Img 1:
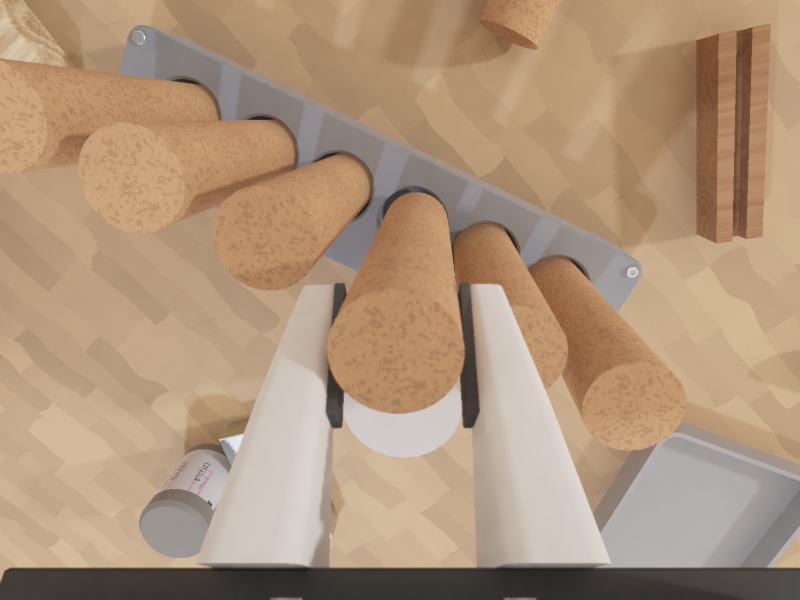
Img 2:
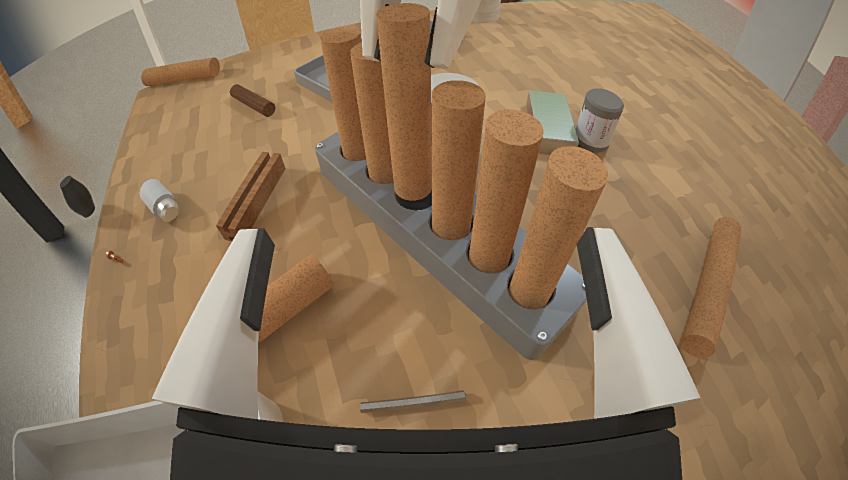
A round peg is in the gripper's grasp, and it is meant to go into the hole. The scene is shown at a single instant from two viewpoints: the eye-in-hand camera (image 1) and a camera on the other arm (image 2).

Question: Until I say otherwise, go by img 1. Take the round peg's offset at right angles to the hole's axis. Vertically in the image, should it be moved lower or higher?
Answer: Lower
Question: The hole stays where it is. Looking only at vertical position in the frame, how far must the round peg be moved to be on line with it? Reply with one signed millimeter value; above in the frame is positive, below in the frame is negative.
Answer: -1 mm
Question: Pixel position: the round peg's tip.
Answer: (416, 224)
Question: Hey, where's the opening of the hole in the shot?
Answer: (412, 222)
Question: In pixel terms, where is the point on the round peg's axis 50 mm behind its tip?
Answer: (411, 254)
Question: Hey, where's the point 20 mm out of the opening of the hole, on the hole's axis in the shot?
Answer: (409, 232)
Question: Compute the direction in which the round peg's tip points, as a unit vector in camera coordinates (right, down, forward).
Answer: [0.06, -0.33, 0.94]
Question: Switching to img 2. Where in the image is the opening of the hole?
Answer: (416, 193)
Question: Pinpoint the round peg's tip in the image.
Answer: (413, 186)
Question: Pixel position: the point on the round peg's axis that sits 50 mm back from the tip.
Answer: (409, 128)
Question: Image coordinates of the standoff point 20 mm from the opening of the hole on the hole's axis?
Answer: (415, 173)
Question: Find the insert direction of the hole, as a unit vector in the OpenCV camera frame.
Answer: [0.01, 0.58, 0.81]
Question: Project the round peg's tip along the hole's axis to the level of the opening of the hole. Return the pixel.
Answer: (413, 193)
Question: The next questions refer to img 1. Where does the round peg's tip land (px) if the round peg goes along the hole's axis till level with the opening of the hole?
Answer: (416, 220)
